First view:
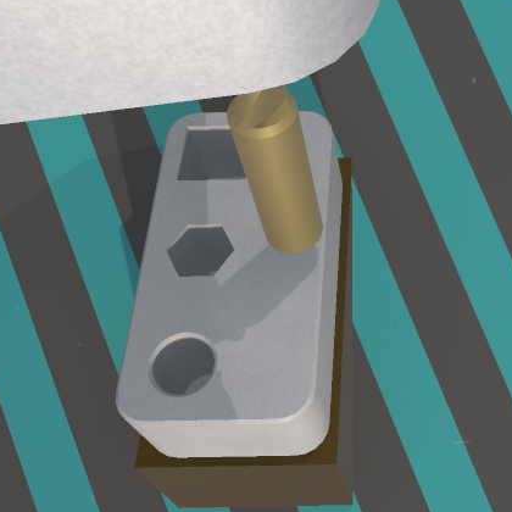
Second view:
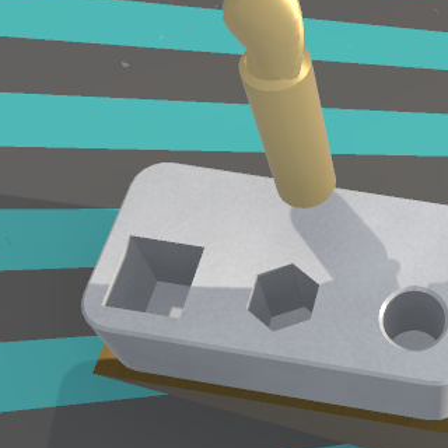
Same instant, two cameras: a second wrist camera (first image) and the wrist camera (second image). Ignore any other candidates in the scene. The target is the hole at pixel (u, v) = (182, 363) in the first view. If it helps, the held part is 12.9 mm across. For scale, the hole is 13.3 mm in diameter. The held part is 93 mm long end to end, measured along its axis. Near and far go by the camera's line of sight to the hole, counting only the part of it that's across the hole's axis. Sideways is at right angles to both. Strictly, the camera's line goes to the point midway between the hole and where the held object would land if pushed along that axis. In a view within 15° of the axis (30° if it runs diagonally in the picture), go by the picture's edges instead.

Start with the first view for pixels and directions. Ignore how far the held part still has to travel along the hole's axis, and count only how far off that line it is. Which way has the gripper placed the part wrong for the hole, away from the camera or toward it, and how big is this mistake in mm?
Away from the camera, 13.4 mm.
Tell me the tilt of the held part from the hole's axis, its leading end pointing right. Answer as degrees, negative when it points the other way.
-2
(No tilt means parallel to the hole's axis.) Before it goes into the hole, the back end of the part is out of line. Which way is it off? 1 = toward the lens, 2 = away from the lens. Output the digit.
2
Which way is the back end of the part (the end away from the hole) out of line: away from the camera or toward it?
Away from the camera
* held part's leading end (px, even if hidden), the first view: [294, 232]
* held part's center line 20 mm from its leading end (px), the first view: [280, 179]
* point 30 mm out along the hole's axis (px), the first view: [137, 303]
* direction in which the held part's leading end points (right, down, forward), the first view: [0.00, 0.55, 0.84]
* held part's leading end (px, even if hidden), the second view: [307, 186]
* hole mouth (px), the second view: [414, 317]
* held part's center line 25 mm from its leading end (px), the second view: [289, 116]
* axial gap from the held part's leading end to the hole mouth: 7.5 mm
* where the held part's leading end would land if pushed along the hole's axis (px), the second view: [310, 203]
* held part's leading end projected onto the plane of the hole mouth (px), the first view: [300, 248]
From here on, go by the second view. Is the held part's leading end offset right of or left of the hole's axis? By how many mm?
19.6 mm left
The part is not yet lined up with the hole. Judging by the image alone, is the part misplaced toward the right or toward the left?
Toward the left
